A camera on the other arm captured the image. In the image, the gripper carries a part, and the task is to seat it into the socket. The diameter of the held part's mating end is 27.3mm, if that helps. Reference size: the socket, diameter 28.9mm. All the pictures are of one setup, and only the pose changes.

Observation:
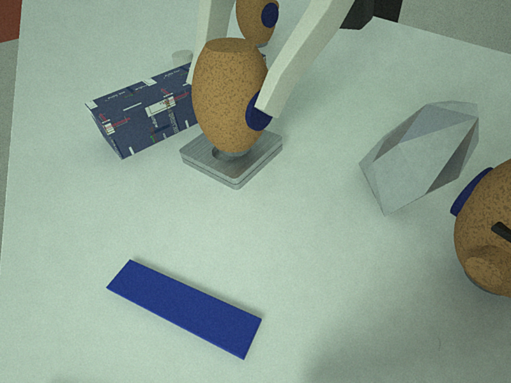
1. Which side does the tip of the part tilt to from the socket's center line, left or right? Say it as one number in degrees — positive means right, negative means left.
-7
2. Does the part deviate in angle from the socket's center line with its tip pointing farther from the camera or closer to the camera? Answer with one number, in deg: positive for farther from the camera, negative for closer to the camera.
-2
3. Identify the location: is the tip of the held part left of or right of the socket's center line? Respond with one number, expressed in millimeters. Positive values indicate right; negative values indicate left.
5
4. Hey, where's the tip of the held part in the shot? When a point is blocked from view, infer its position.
(234, 147)
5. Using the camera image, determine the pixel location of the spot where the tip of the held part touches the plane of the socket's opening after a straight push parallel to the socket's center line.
(234, 151)

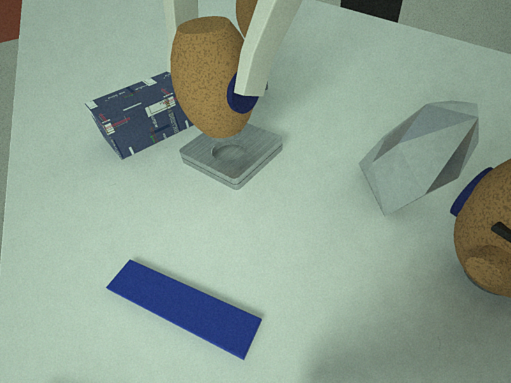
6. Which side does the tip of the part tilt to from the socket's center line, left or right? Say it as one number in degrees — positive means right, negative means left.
0
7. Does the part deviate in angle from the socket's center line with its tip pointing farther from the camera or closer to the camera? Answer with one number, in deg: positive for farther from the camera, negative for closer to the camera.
0
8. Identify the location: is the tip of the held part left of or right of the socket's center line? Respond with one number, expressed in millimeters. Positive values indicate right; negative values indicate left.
0
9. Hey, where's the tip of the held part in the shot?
(225, 132)
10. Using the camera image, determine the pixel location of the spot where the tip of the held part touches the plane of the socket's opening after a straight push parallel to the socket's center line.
(228, 149)

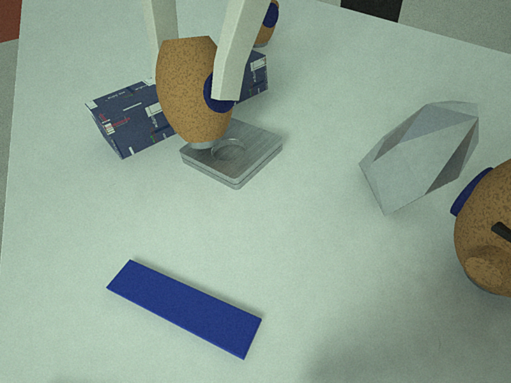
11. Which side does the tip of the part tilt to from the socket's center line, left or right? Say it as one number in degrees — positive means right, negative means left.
-4
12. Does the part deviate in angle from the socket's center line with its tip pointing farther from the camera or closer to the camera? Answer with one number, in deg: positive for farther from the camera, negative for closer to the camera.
-17
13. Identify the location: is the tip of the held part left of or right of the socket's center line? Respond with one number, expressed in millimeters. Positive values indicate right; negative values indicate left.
-18
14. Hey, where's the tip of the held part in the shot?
(205, 143)
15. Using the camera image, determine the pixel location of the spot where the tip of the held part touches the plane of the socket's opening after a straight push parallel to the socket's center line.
(207, 149)

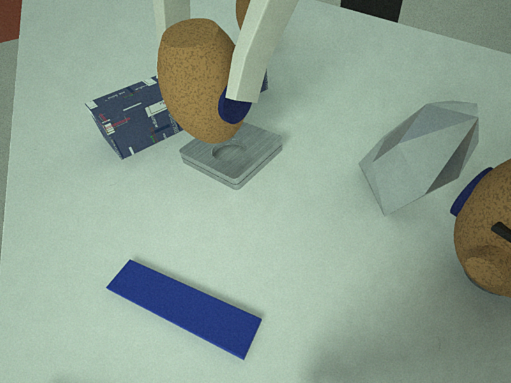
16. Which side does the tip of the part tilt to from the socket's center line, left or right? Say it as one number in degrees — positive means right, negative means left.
2
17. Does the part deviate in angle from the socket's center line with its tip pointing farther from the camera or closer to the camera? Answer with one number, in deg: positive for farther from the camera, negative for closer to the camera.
9
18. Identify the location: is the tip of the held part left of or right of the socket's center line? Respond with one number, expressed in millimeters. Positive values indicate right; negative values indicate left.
-5
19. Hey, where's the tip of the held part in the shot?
(218, 134)
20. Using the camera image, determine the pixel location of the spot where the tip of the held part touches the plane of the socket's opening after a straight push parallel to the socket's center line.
(223, 153)

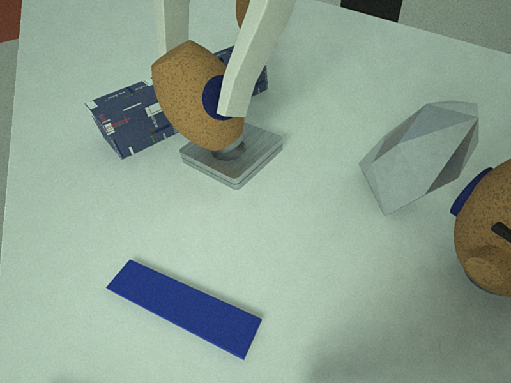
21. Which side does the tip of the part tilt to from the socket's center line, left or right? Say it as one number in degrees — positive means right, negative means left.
20
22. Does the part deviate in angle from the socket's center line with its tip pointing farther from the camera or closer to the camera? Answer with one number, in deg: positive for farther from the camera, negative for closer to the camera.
-8
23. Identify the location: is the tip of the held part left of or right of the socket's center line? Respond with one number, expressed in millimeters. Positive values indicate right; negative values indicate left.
2
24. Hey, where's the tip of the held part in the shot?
(229, 143)
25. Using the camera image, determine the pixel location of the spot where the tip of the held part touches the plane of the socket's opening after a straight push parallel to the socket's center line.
(230, 148)

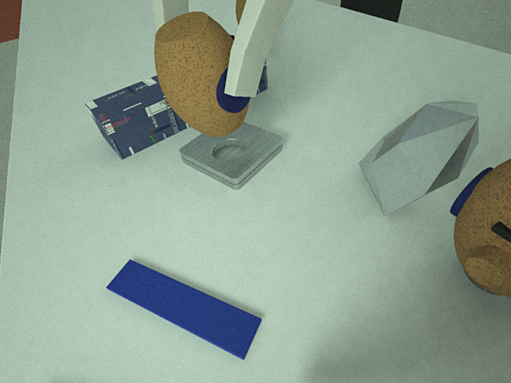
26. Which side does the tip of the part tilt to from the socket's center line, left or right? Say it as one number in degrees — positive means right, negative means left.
10
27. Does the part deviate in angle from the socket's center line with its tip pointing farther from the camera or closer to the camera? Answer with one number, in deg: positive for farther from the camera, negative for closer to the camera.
6
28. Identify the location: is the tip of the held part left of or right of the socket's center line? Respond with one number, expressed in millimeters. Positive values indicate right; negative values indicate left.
2
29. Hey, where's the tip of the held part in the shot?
(226, 127)
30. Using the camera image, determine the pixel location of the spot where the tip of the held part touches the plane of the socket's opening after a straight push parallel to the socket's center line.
(230, 150)

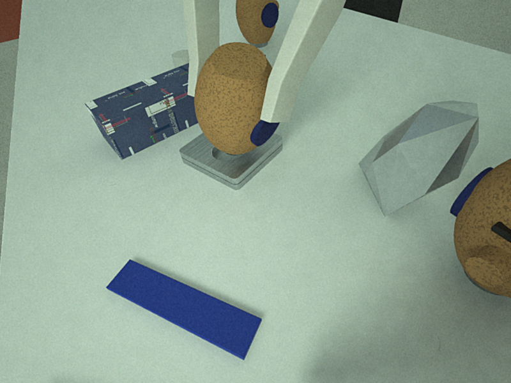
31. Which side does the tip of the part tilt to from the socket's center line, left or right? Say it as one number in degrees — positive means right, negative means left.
-8
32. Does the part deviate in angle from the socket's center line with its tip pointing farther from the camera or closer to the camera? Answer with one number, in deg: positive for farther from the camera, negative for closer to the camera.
18
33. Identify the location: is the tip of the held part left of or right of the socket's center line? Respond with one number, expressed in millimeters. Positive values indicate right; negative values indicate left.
6
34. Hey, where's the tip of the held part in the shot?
(234, 142)
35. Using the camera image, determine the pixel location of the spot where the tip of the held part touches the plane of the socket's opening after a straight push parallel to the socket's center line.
(235, 149)

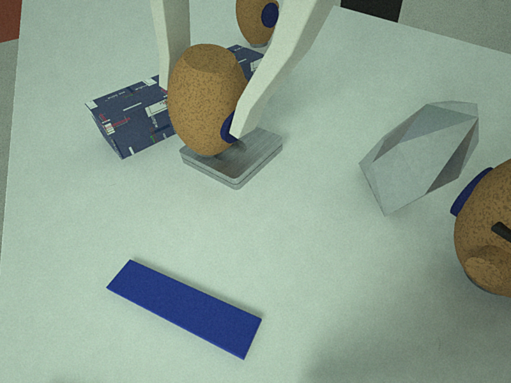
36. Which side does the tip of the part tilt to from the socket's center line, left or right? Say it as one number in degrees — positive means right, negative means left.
-11
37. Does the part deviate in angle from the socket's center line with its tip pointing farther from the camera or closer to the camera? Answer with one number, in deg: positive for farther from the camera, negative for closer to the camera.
12
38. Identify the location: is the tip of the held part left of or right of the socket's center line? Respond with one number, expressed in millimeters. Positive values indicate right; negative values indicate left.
-16
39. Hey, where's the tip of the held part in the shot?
(207, 145)
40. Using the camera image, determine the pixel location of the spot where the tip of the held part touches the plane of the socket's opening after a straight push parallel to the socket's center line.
(208, 149)
